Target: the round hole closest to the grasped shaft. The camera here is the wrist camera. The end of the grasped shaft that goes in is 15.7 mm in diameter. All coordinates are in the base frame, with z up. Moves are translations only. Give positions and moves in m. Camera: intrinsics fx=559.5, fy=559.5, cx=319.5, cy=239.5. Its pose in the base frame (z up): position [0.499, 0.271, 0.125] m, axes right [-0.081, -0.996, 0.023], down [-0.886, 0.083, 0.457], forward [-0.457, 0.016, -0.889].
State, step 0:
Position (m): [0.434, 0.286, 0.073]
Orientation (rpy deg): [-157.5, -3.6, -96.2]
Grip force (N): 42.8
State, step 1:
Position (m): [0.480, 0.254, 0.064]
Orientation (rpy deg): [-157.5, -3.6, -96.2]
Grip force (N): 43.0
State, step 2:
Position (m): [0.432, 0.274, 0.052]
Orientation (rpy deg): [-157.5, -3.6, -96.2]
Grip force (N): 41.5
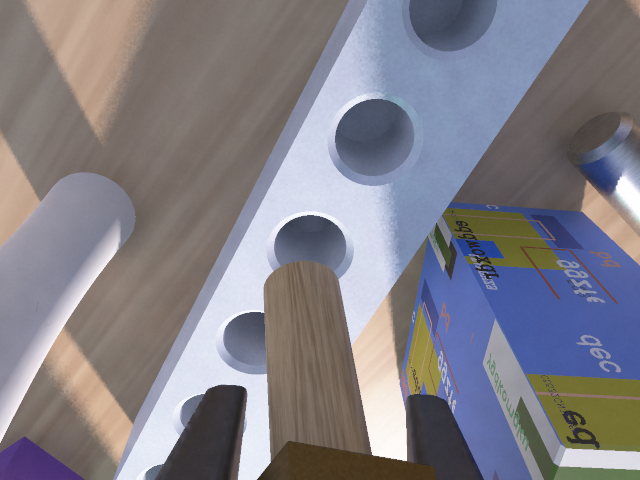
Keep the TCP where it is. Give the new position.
[0.432, 0.274, 0.052]
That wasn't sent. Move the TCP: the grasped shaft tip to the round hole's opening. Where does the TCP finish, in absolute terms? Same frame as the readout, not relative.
[0.431, 0.272, 0.033]
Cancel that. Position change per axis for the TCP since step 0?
[-0.002, -0.012, -0.021]
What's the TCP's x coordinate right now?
0.432
